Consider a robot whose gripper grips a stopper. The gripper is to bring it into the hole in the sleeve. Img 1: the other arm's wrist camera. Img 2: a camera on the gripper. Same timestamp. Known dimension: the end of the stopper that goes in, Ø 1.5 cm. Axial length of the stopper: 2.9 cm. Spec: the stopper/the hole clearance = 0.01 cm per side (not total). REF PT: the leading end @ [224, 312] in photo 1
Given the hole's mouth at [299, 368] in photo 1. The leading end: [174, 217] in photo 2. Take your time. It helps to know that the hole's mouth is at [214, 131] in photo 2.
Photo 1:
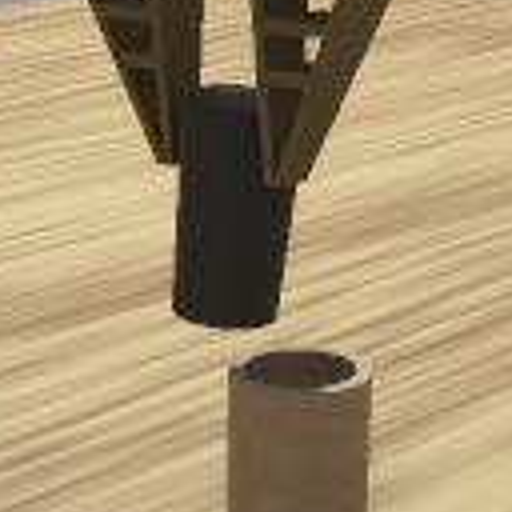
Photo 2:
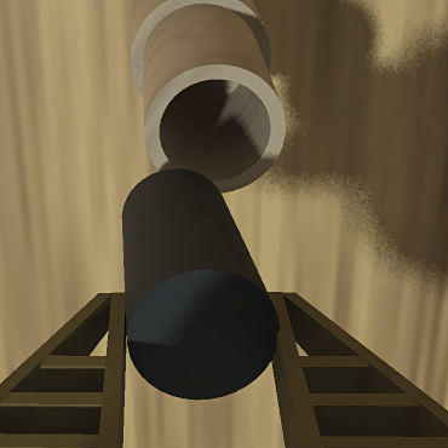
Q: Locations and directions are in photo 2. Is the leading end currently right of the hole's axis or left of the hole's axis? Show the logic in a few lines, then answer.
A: Leading end at [174, 217], hole at [214, 131]
Gap along the axis ≈ 8.6 mm
Pushed straight in, it lands at [171, 187]
Its miss has a component of 50.0 px left
Scale that way ≈ 7.2 px/mm
Offset = 50.0 / 7.2 = 6.9 mm
Answer: Left
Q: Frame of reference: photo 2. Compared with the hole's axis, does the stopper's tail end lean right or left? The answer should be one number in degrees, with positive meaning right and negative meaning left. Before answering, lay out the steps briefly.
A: Leading end at [174, 217]
20 mm back along its center line: [192, 293]
If it were straight, that would be at [181, 302]
The difference has a component of 12.9 px right
At about 8.87 px/mm, that's 12.9 / 8.87 = 1.5 mm
Its tail end leans asin(1.5 / 20) = 4° that way, so its leading end points left
Answer: +4
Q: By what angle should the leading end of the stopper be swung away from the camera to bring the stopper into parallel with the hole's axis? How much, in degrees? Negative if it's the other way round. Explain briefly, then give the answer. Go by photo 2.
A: Leading end at [174, 217]
20 mm back along its center line: [192, 293]
If it were straight, that would be at [181, 302]
The difference has a component of 7.2 px closer to the camera
At about 7.4 px/mm, that's 7.2 / 7.4 = 1.0 mm
Its tail end leans asin(1.0 / 20) = 3° that way, so its leading end points farther from the camera
Answer: -3
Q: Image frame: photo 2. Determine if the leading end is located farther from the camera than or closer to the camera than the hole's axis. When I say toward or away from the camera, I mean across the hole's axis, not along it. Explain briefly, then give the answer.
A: Photo 2: leading end at [174, 217], hole at [214, 131]
Photo 1: leading end at [224, 312], hole at [299, 368]
Let g be the gap along the axis, d the offset away from photo 2's camera, and s the offset to the right in photo 2
s ≈ -6.9 mm
In photo 2 it looks 10.1 mm out along the axis: 0.41 g + 0.91 d + 0.06 s = 10.1
In photo 1 it looks 7.2 mm out along the axis: 0.94 g - 0.28 d - 0.19 s = 7.2
Solving: g = 8.6 mm, d = 7.7 mm
Answer: Farther
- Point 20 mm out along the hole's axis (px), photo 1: [303, 225]
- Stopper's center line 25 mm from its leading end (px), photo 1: [243, 127]
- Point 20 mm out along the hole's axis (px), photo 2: [228, 199]
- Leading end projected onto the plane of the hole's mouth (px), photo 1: [223, 373]
